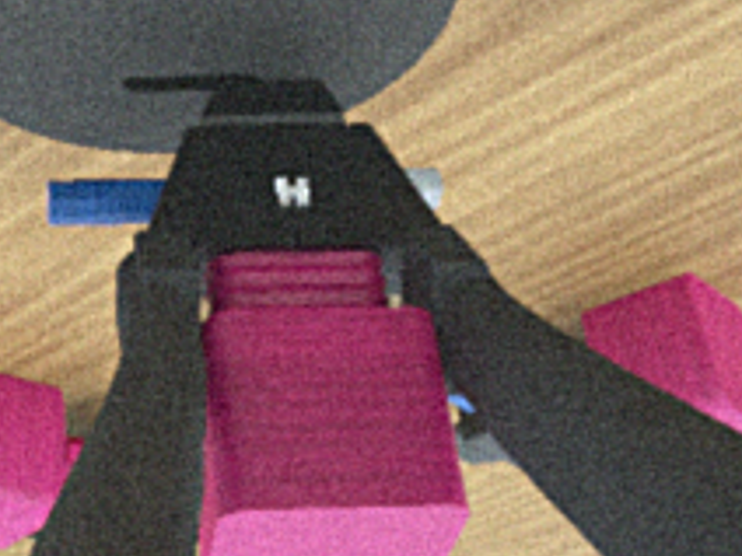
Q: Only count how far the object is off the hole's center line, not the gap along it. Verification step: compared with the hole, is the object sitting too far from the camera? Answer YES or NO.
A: NO
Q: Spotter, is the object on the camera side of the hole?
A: Yes
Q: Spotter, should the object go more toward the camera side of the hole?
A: No
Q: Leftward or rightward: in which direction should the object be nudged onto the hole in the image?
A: Leftward
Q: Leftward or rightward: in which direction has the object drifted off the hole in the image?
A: Rightward
